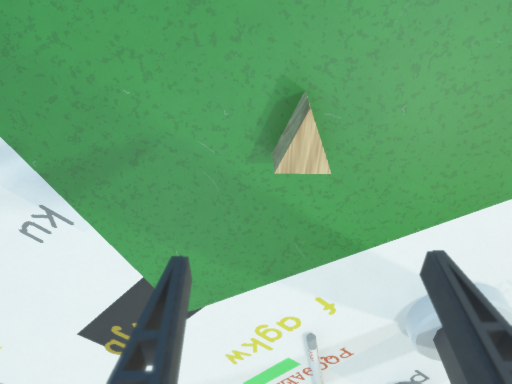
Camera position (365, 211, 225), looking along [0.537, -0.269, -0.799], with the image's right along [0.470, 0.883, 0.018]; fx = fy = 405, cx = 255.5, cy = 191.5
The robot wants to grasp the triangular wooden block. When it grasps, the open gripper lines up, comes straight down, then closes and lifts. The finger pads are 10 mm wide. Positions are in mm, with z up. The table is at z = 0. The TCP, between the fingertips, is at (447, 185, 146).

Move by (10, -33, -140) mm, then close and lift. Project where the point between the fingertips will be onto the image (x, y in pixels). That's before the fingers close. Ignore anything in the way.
(234, 117)

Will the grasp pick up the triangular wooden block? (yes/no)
no

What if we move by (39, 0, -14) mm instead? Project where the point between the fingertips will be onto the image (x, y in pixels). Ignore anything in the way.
(345, 300)

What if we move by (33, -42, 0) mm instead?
(234, 362)

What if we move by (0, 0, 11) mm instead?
(311, 296)

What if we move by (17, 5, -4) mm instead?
(341, 282)

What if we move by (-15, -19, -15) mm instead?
(223, 220)

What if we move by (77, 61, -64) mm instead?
(475, 217)

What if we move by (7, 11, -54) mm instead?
(323, 163)

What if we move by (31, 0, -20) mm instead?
(335, 276)
